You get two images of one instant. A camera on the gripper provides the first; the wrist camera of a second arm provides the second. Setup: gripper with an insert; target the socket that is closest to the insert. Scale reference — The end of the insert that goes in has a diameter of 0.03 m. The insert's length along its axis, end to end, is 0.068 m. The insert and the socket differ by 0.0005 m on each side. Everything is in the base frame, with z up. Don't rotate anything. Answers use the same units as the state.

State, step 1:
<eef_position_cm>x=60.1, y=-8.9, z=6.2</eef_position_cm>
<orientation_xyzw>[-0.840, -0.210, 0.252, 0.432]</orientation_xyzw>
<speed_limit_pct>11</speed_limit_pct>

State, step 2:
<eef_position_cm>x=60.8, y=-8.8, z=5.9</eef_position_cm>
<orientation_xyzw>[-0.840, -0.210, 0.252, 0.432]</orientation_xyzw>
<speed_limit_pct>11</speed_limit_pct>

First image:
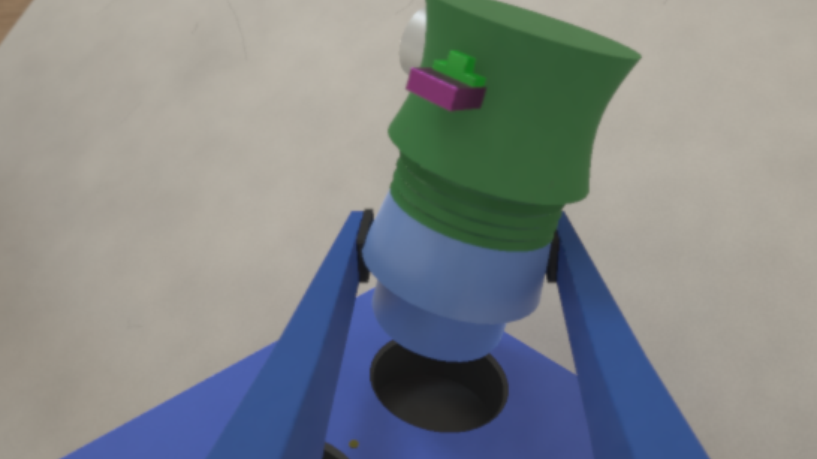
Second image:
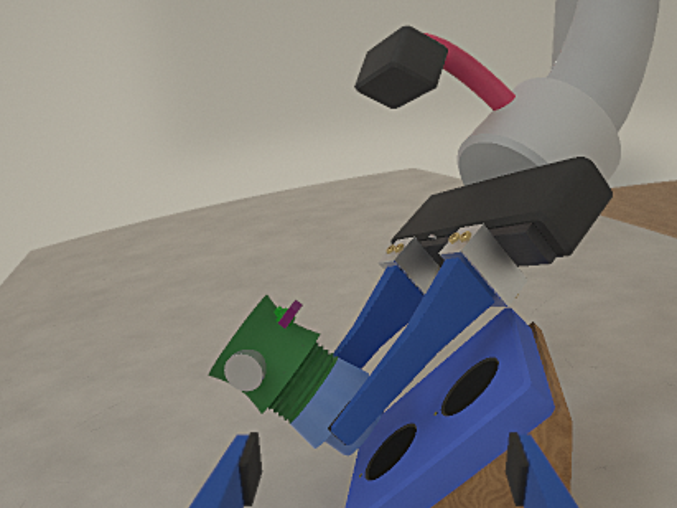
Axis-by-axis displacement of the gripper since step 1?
x=0.7, y=0.1, z=-0.3
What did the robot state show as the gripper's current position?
x=60.8, y=-8.8, z=5.9
